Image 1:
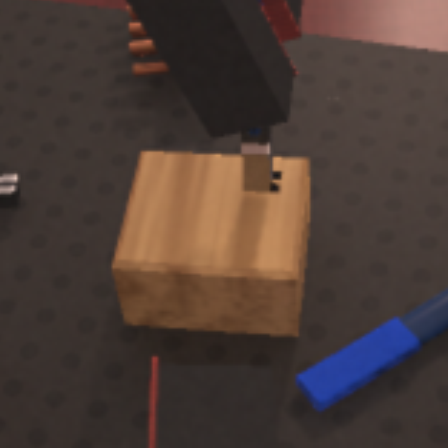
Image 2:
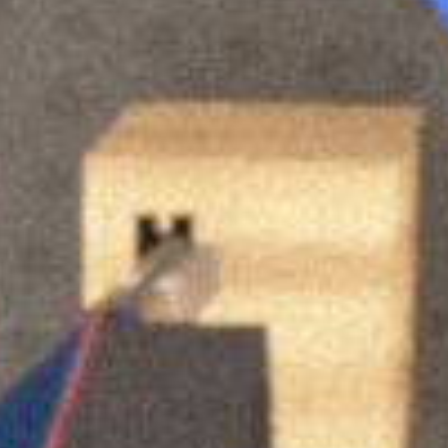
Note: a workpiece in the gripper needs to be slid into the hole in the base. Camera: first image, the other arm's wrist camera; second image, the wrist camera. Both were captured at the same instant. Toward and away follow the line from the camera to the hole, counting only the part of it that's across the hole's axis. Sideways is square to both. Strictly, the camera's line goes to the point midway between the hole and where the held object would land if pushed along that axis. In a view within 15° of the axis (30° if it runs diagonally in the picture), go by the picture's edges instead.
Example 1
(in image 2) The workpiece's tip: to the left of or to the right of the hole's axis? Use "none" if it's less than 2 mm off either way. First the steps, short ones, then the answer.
Leading end at [194, 265], hole at [164, 242]
Gap along the axis ≈ 3.0 mm
Pushed straight in, it lands at [199, 254]
Its miss has a component of 36.7 px to the right
Scale that way ≈ 9.58 px/mm
Offset = 36.7 / 9.58 = 3.8 mm
=> right
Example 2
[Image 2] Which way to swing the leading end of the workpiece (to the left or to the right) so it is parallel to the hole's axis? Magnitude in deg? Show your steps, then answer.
Leading end at [194, 265]
30 mm back along its center line: [48, 404]
If it were straight, that would be at [120, 406]
The difference has a component of 64.2 px to the left
At about 12.14 px/mm, that's 64.2 / 12.14 = 5.3 mm
Its back end leans asin(5.3 / 30) = 10° that way, so its leading end points to the right
=> left, 10°
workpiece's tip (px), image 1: [258, 184]
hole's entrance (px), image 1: [266, 181]
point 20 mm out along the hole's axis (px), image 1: [262, 115]
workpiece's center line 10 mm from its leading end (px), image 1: [256, 145]
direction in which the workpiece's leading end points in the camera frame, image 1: [0.03, 0.87, 0.49]
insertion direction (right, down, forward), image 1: [0.05, 0.76, 0.65]
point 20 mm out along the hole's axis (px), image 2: [115, 324]
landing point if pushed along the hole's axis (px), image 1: [258, 193]
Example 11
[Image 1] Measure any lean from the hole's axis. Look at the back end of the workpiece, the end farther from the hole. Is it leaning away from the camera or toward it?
Away
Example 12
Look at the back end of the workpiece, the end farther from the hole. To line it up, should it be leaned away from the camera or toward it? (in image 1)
Toward it
